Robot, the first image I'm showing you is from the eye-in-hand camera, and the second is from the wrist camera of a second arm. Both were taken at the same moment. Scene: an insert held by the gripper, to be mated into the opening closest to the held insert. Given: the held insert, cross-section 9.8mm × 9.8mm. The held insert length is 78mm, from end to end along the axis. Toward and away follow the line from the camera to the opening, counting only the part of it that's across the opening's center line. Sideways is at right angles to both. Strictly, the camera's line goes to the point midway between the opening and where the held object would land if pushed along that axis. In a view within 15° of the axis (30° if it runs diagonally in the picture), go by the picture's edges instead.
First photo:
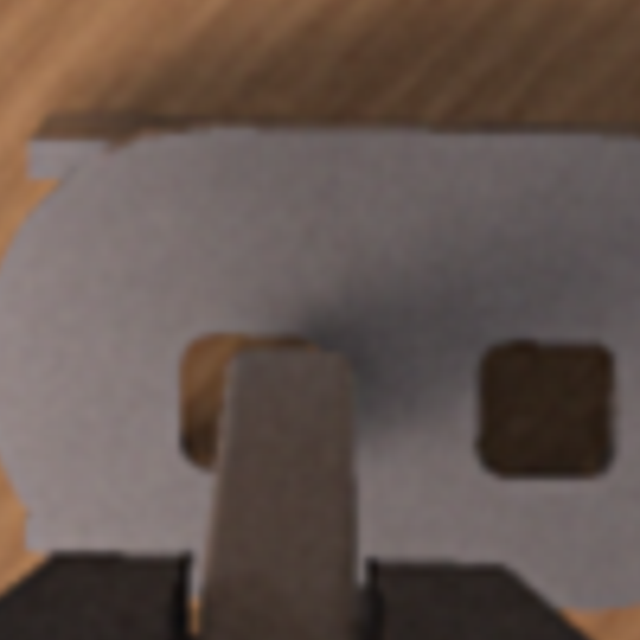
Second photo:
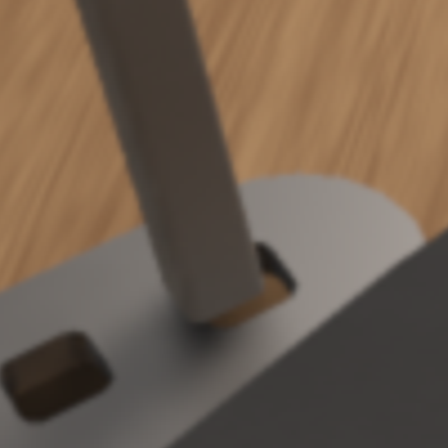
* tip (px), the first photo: [289, 411]
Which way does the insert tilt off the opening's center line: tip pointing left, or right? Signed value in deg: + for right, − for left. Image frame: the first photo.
0.3
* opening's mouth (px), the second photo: [241, 284]
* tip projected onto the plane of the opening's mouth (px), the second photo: [217, 296]
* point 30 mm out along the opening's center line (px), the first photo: [241, 497]
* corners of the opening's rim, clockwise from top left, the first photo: [180, 332], [323, 336], [319, 474], [178, 471]
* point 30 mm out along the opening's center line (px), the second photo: [191, 99]
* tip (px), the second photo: [213, 284]
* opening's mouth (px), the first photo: [250, 404]
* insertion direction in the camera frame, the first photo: [0.06, -0.25, 0.97]
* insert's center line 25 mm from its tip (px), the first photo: [285, 501]
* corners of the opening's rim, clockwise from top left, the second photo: [177, 277], [262, 235], [305, 291], [218, 335]
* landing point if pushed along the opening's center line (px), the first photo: [289, 405]
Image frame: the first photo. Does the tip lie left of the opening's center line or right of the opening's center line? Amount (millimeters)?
3 mm right
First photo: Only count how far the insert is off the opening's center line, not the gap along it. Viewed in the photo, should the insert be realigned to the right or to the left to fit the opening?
Left
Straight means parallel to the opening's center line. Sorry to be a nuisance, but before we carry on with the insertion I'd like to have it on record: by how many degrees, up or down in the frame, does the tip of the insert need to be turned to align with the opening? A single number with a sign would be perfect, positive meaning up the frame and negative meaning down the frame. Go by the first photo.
-2.2°
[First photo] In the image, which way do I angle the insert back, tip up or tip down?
Tip down
